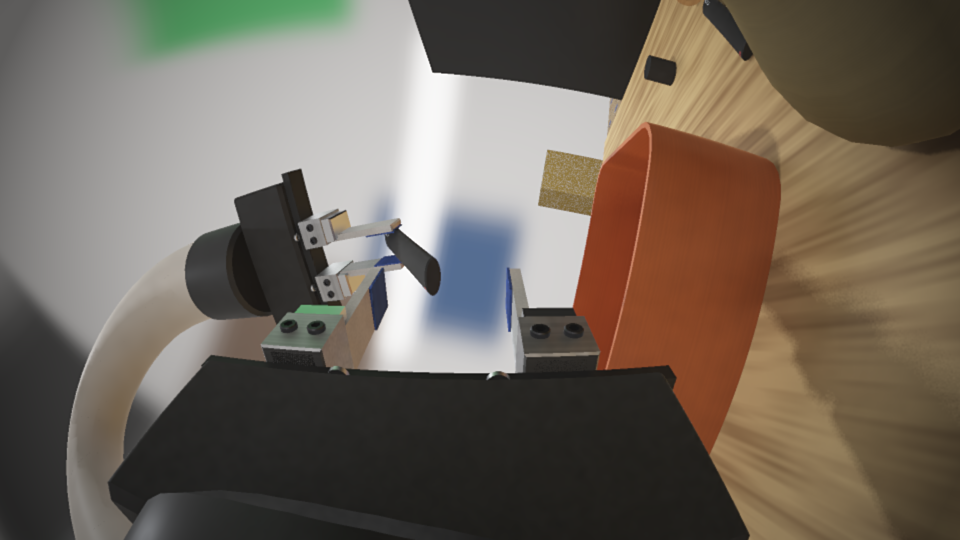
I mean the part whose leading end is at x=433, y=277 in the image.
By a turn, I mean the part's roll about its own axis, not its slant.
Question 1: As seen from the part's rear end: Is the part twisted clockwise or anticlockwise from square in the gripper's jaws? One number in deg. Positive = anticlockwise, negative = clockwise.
12
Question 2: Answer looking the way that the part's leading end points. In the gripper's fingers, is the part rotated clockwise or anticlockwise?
anticlockwise
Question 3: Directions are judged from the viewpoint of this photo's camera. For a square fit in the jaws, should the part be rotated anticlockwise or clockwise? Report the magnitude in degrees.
12° anticlockwise
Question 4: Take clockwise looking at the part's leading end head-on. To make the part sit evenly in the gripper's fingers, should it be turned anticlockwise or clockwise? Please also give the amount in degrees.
12° anticlockwise
